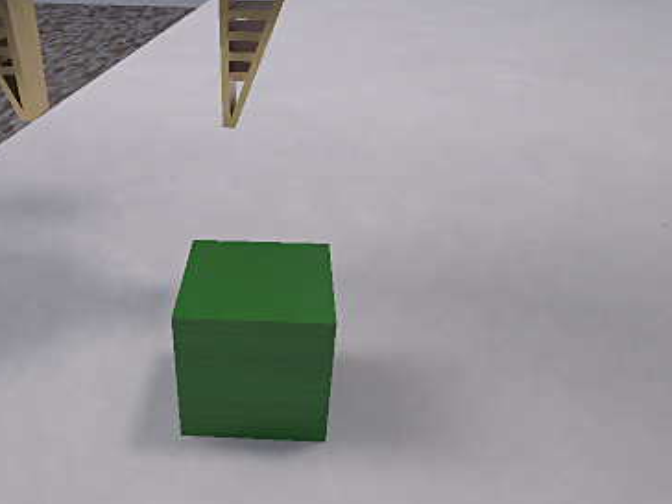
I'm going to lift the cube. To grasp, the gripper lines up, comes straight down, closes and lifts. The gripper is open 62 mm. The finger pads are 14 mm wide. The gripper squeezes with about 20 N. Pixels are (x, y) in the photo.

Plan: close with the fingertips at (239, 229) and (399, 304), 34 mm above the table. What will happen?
It slips out as the fingers close.
